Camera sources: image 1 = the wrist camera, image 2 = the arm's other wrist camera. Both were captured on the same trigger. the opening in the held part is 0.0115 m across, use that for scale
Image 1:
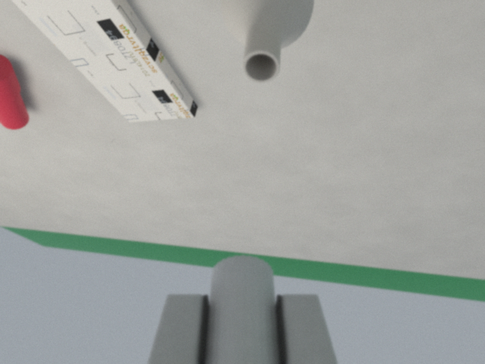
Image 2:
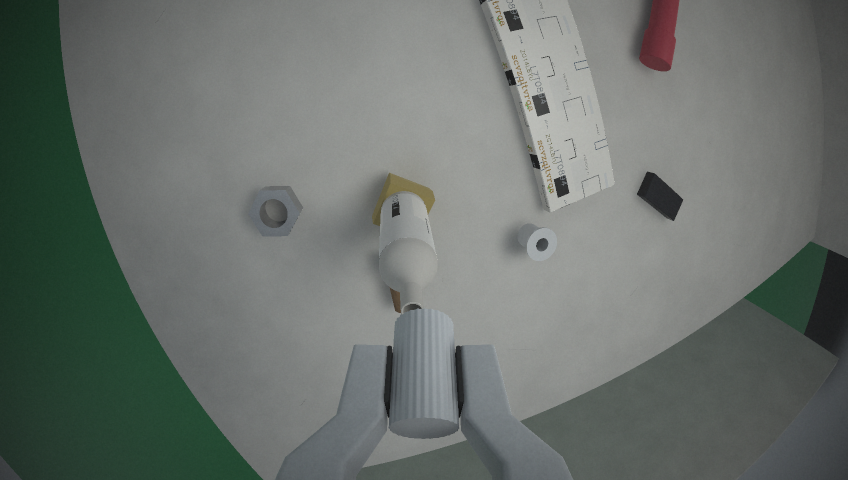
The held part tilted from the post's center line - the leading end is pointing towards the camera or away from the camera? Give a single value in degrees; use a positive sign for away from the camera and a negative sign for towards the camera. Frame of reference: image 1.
11

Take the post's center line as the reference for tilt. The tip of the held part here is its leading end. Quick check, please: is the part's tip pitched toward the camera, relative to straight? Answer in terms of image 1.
No

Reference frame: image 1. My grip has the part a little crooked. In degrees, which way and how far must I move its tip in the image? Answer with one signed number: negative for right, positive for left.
-4°

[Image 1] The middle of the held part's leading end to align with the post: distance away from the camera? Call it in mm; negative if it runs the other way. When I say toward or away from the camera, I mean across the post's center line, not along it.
-33.6

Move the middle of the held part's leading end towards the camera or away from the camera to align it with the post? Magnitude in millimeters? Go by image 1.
towards, 33.6 mm
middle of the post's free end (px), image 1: (260,67)
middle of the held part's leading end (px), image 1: (242,274)
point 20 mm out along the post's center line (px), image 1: (256,118)
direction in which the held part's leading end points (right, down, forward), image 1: [0.00, -0.66, 0.75]
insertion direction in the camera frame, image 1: [0.09, -0.78, 0.62]
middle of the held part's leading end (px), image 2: (424,326)
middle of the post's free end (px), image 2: (412,311)
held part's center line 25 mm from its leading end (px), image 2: (424,410)
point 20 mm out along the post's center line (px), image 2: (415,345)
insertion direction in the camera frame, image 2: [-0.09, -0.51, 0.86]
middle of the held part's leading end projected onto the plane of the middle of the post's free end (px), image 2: (413,244)
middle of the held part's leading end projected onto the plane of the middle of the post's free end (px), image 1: (253,153)

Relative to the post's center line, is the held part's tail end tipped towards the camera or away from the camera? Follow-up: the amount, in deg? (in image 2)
away, 10 degrees

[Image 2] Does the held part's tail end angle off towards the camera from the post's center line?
no

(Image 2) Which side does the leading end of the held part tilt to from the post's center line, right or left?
right

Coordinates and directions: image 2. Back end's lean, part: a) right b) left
b
